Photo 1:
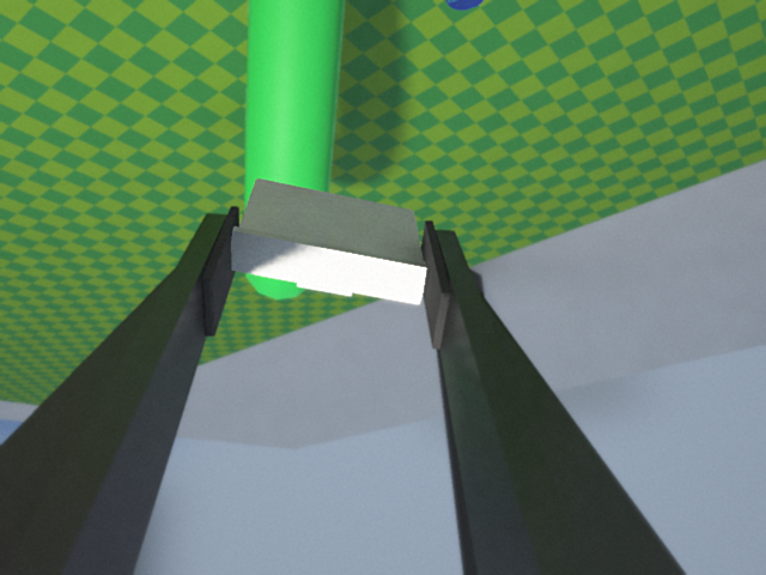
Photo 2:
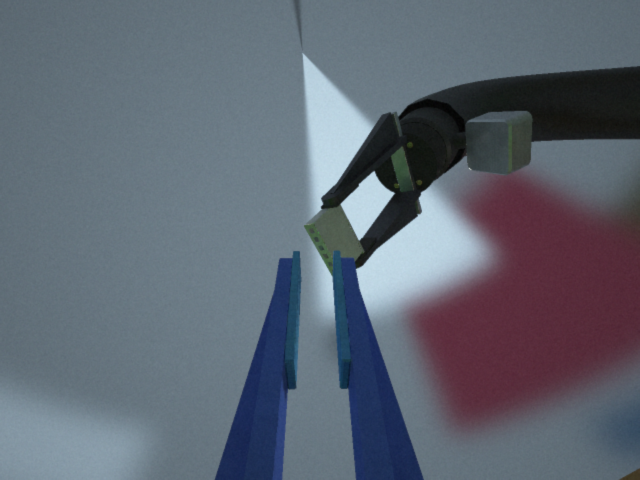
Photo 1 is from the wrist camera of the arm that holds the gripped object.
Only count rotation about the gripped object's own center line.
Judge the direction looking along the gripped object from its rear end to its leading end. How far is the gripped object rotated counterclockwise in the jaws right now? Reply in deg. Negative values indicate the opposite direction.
-8.0
